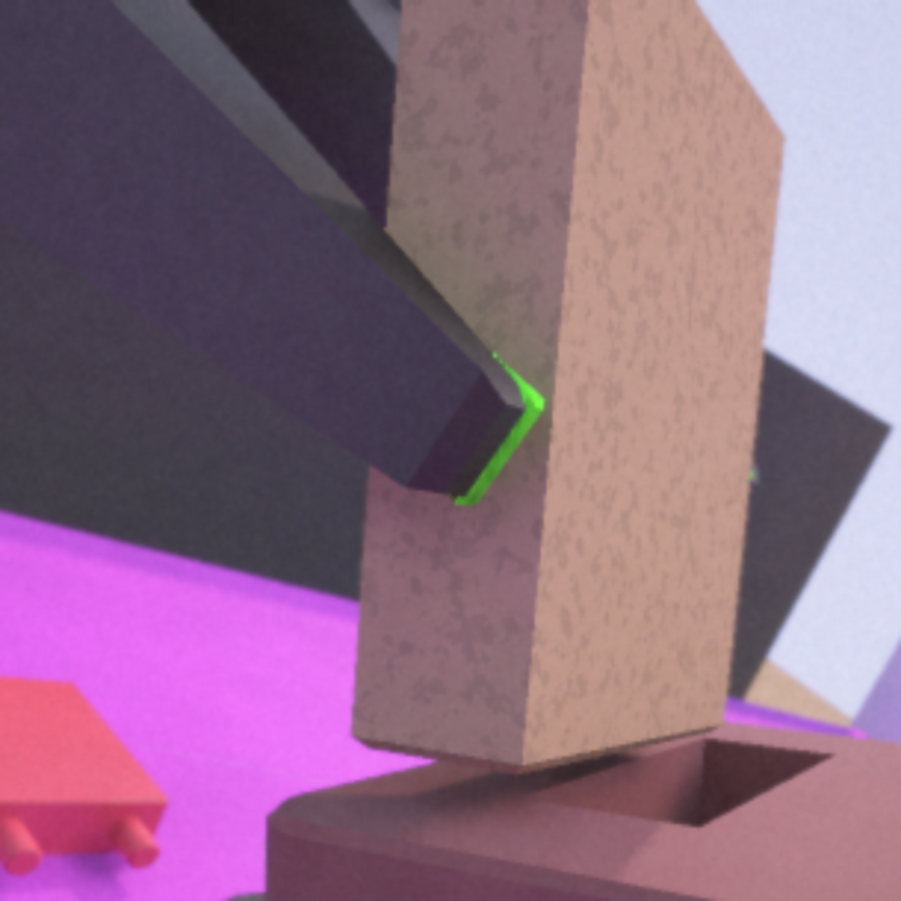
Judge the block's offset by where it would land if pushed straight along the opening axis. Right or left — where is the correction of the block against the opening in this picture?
Right
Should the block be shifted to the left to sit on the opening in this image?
No
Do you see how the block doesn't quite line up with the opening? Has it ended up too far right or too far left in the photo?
It's ended up too far left.
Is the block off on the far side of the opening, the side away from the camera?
No
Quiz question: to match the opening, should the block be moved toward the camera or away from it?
Away from it
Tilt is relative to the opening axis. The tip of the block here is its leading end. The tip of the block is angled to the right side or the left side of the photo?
It is angled to the left side.
